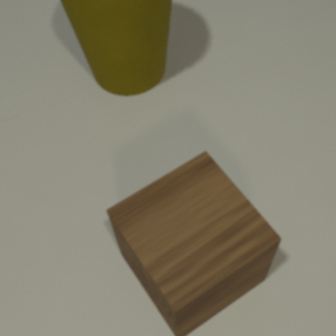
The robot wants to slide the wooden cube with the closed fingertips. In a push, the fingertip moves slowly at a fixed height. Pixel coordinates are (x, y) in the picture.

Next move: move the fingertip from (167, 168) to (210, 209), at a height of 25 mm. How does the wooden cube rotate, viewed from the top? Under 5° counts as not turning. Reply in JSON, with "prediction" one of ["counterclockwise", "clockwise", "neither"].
{"prediction": "clockwise"}
